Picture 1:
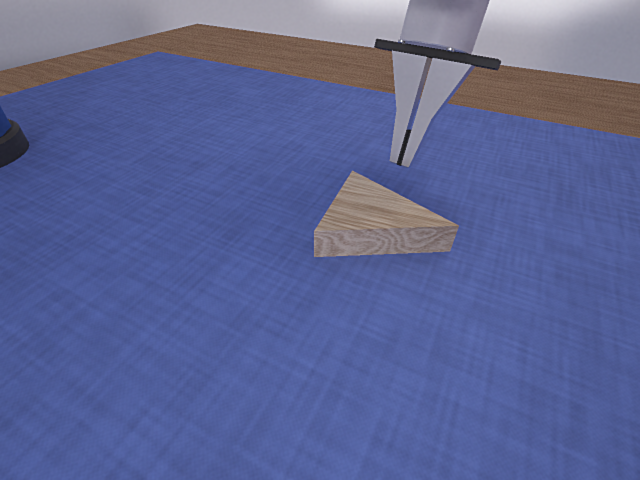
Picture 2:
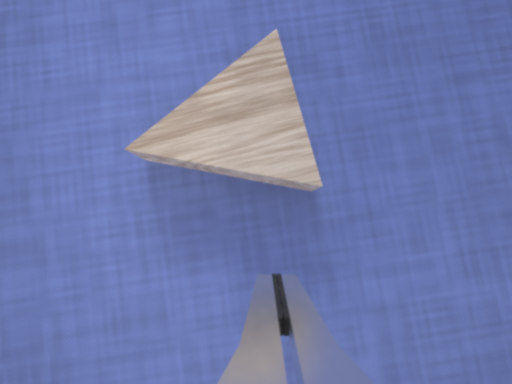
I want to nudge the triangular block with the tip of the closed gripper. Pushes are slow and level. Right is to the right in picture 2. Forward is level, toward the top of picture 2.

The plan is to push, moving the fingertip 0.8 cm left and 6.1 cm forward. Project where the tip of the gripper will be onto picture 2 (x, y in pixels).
[257, 146]

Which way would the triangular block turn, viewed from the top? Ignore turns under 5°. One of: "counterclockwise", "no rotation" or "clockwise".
counterclockwise
